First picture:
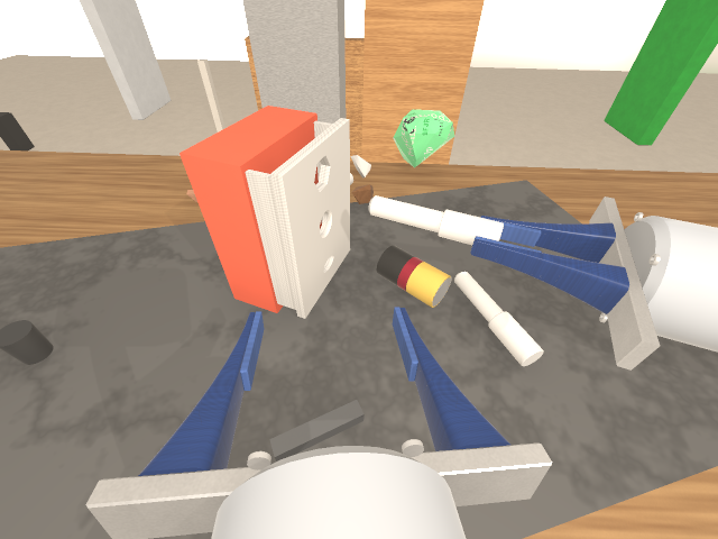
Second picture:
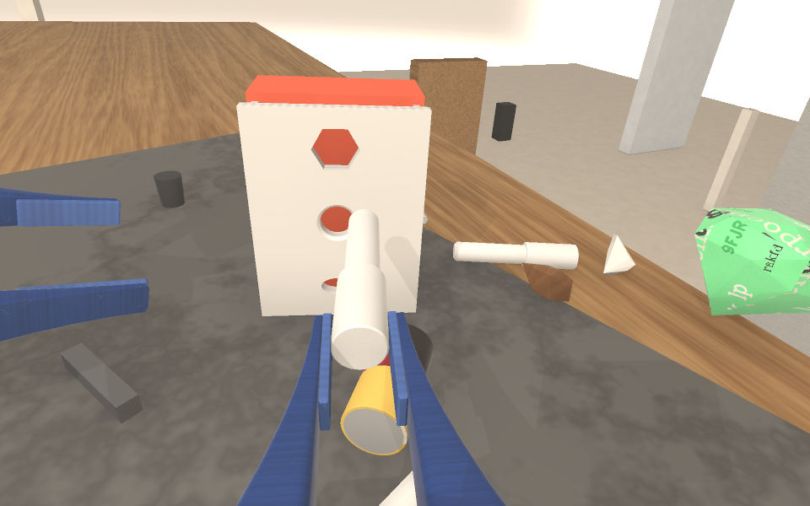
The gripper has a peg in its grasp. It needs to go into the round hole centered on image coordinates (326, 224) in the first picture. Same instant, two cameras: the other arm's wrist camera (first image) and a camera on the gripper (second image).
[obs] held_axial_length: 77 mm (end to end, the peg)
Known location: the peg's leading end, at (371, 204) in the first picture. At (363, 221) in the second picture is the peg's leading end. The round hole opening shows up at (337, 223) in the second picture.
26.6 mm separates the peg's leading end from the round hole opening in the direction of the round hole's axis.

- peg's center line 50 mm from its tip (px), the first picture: (451, 225)
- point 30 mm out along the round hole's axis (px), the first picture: (369, 235)
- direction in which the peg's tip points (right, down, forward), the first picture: [-0.91, -0.29, 0.29]
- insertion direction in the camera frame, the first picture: [-0.93, -0.27, 0.26]
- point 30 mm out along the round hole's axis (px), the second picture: (336, 256)
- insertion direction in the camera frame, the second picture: [-0.11, -0.51, 0.85]
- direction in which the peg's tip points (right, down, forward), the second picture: [-0.06, -0.51, 0.86]
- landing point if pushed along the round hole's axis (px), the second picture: (361, 194)
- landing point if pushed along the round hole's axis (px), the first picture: (332, 195)
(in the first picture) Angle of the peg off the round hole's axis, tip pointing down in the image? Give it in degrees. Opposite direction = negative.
-1
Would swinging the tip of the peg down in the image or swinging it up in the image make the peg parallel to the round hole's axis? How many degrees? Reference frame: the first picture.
down, 1°
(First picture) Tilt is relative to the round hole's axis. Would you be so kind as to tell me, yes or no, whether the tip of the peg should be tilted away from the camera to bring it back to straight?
No
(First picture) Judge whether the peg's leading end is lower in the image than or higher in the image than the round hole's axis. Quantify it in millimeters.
higher, 18.6 mm
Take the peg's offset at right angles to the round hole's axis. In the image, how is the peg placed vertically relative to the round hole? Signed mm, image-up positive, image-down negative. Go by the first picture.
+18.6 mm
